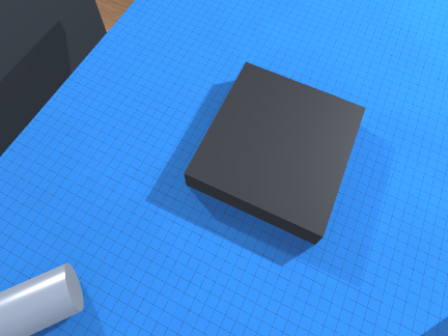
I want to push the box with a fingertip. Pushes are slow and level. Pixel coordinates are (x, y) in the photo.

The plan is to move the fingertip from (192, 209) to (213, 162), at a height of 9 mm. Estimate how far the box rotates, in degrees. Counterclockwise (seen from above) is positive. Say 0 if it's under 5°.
-16
